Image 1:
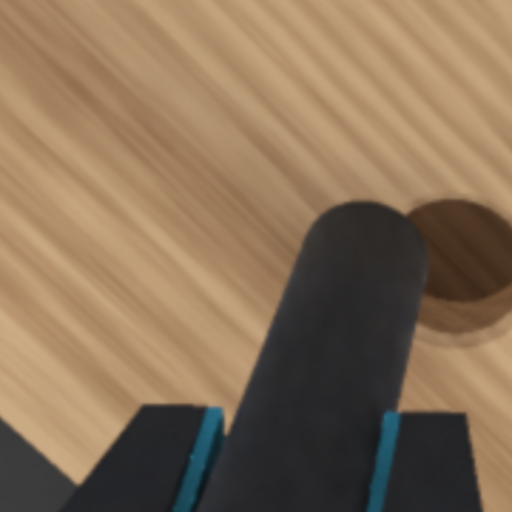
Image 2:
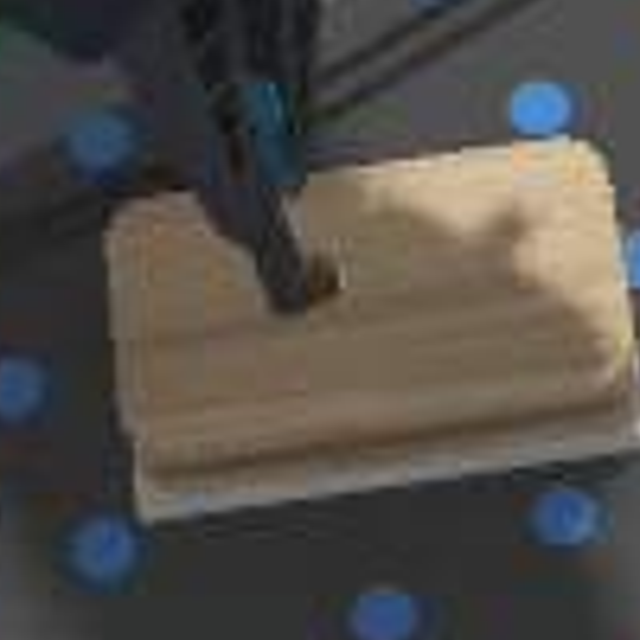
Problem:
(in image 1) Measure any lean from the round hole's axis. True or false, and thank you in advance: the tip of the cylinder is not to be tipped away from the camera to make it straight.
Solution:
True
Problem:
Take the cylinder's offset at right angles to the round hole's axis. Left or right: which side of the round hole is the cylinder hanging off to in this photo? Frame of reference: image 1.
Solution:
left
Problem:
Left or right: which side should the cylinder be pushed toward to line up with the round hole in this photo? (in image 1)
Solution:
right
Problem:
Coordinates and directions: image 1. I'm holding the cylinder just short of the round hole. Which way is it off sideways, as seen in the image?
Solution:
Left.
